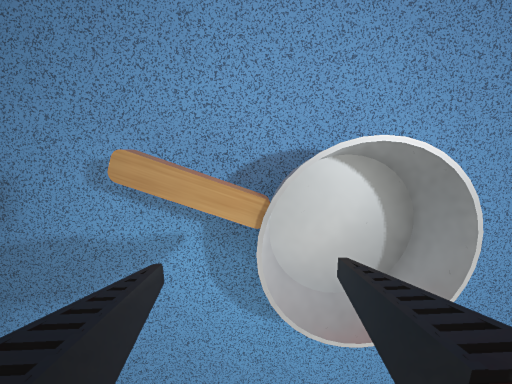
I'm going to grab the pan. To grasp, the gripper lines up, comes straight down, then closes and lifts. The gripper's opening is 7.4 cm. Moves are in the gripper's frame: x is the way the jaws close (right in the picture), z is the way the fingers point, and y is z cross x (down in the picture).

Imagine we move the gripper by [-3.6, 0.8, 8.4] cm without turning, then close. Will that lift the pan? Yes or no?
No

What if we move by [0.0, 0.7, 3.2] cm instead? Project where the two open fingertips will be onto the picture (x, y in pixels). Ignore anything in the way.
[187, 251] and [313, 247]

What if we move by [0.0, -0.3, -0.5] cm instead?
[157, 274] and [343, 268]

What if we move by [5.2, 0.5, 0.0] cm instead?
[286, 279] and [452, 273]

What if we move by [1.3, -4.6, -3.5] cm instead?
[137, 173] and [470, 167]

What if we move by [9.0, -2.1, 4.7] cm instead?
[333, 194] and [446, 191]

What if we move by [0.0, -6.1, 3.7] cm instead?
[179, 129] and [315, 127]

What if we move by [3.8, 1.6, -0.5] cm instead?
[255, 310] and [428, 303]
